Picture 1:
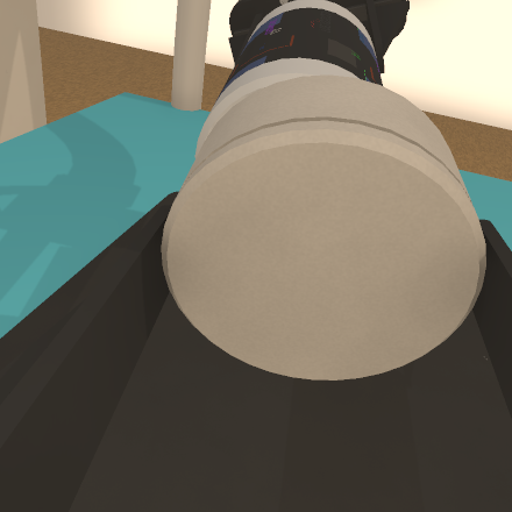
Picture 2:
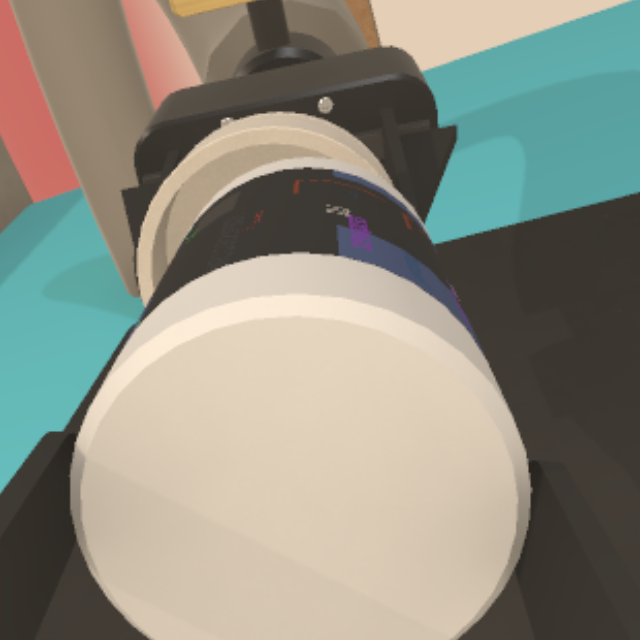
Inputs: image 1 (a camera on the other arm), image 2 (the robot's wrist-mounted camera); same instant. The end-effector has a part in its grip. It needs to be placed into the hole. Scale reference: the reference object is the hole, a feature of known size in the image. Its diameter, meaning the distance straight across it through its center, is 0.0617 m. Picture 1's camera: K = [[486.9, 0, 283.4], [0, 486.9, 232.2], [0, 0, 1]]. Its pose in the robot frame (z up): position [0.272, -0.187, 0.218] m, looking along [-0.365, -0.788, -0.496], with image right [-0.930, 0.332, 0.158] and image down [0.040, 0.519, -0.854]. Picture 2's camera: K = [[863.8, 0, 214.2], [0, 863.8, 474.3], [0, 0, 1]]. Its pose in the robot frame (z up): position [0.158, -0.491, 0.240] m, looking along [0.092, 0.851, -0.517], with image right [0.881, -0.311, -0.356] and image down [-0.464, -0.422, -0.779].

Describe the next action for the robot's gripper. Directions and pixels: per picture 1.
Move the part 8.2 mm to the right and 1.8 mm toward the viewer. Then slide it straight in.
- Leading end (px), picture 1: (295, 178)
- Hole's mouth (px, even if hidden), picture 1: (322, 204)
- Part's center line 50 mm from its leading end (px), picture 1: (303, 112)
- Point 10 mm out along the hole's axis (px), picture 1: (323, 185)
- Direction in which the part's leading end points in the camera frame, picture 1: [-0.08, 0.59, -0.81]
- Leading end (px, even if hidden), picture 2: (304, 291)
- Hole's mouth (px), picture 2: (272, 273)
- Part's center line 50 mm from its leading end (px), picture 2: (300, 372)
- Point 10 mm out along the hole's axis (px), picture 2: (270, 285)
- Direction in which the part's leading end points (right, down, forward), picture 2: [0.11, -0.48, 0.87]
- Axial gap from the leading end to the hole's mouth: 15.6 mm
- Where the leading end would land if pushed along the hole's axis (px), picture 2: (306, 273)
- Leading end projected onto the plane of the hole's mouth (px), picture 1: (291, 207)
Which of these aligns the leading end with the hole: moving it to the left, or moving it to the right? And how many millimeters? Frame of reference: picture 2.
Left, 8.4 mm
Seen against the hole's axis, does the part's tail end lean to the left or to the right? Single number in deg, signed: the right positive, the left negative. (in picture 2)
0
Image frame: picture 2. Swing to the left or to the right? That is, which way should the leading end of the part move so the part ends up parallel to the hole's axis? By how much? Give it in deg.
0°
